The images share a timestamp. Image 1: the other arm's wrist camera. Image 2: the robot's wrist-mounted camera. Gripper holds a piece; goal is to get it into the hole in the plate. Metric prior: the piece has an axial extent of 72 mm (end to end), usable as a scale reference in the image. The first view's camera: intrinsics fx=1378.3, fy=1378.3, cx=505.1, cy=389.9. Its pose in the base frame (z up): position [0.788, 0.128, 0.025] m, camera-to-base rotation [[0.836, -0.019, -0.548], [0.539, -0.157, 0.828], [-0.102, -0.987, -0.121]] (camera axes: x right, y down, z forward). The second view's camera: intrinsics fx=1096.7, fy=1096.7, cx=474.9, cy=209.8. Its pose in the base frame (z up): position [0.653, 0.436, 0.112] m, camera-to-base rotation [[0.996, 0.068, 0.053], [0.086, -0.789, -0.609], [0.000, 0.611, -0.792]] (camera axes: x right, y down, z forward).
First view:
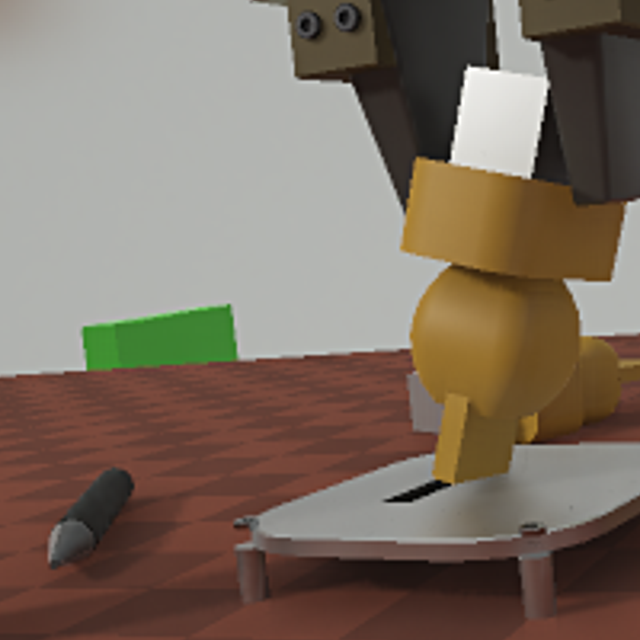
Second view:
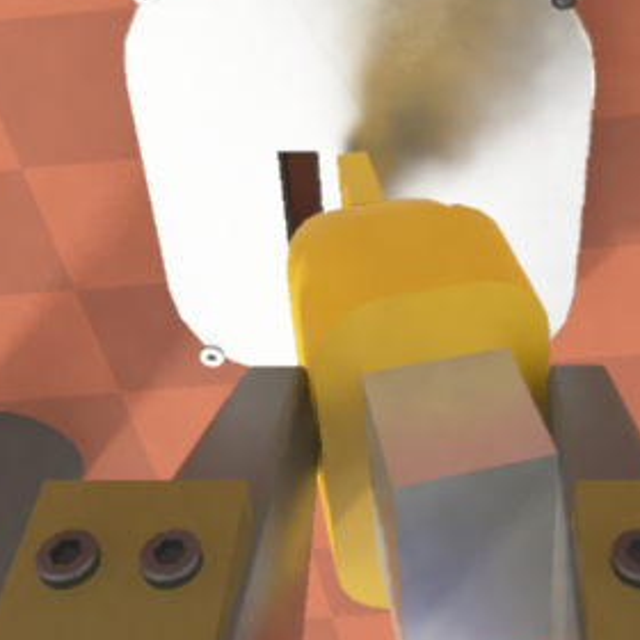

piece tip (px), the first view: (471, 475)
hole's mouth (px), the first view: (429, 488)
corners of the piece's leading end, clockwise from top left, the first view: (433, 478), (487, 467), (507, 472), (453, 484)
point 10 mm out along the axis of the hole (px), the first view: (423, 435)
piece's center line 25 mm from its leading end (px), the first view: (496, 342)
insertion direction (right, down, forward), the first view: [0.10, 0.99, 0.12]
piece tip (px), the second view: (354, 211)
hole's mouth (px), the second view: (303, 212)
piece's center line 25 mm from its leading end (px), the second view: (386, 305)
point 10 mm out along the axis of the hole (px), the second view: (295, 253)
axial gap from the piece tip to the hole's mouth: 2.0 mm
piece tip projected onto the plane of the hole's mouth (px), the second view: (355, 203)
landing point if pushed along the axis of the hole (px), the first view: (472, 486)
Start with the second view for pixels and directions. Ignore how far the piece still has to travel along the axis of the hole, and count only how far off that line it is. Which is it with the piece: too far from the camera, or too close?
Too close to the camera, 3.4 mm.
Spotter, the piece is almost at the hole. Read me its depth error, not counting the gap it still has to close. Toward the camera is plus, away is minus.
+3.4 mm
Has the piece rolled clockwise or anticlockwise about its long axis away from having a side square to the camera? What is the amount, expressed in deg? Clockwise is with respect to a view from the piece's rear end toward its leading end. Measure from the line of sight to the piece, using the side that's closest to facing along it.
12 degrees clockwise
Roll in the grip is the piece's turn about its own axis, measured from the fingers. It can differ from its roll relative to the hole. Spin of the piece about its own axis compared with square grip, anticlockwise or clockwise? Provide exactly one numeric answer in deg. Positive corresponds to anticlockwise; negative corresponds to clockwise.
1
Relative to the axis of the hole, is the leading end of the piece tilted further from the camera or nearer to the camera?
further
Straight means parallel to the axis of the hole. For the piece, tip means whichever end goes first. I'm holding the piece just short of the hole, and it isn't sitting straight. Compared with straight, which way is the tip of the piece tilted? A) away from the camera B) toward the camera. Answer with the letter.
A
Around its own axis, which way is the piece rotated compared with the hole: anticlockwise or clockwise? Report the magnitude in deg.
1 degree anticlockwise
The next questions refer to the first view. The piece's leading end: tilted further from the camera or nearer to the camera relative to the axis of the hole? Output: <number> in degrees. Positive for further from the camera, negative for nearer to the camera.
3
